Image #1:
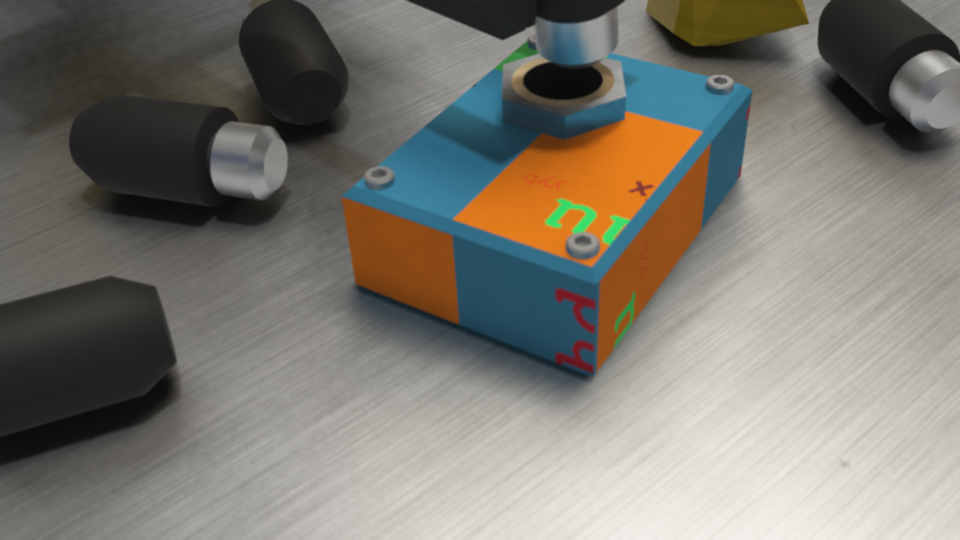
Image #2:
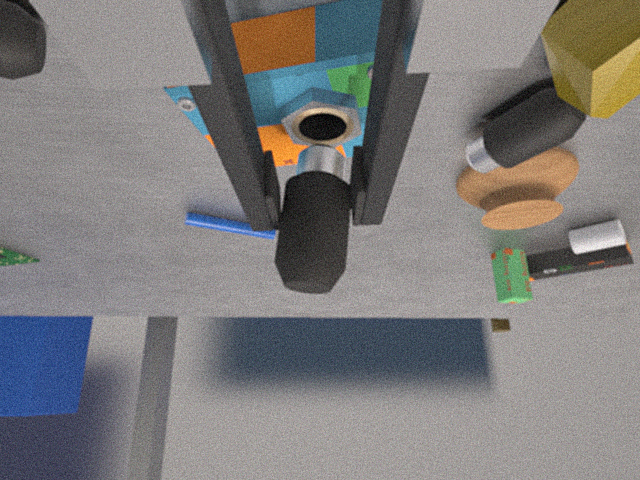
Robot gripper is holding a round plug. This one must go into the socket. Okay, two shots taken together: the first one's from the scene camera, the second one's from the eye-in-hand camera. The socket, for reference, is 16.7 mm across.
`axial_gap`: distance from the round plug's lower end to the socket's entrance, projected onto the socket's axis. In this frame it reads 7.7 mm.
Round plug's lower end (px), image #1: (578, 52)
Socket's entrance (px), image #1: (562, 79)
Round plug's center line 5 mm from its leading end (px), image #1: (576, 30)
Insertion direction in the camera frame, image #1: [0.05, 0.77, 0.64]
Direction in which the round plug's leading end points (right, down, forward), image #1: [0.13, 0.72, 0.68]
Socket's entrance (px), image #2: (322, 127)
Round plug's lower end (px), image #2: (322, 153)
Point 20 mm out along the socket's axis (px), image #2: (323, 179)
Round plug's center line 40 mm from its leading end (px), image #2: (310, 263)
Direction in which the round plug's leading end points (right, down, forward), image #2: [0.10, -0.93, 0.35]
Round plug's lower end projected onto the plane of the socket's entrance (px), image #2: (322, 134)
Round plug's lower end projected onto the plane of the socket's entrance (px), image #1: (577, 86)
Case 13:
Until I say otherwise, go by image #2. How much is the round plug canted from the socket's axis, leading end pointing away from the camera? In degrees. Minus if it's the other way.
1
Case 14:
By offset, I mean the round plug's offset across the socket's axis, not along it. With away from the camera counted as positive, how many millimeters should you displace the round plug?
-4 mm
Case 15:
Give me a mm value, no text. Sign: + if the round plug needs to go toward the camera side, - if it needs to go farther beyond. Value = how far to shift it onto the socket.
4
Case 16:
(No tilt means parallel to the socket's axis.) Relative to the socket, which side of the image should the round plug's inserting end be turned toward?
Left
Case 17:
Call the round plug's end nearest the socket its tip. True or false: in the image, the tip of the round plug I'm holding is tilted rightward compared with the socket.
True
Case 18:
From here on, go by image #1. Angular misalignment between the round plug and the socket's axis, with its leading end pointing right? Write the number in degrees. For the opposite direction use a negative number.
4
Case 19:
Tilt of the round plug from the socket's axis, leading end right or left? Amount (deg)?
Right, 4 degrees
